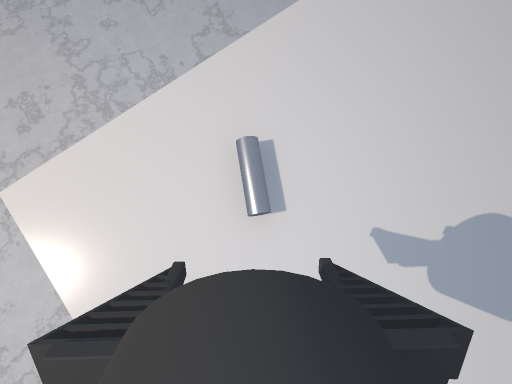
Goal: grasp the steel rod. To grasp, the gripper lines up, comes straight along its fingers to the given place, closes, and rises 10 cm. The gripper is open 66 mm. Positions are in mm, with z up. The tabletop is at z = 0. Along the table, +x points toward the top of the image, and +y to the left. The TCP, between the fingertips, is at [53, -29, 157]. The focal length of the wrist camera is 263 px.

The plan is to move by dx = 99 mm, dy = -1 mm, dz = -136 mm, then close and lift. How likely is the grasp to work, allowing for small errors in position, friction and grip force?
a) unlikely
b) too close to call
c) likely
b

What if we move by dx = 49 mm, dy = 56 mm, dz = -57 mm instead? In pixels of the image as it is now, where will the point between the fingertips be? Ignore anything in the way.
[176, 191]

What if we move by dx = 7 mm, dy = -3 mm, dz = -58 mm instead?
[256, 249]

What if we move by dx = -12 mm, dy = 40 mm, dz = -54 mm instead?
[194, 278]

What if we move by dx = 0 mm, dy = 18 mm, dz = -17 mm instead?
[220, 263]
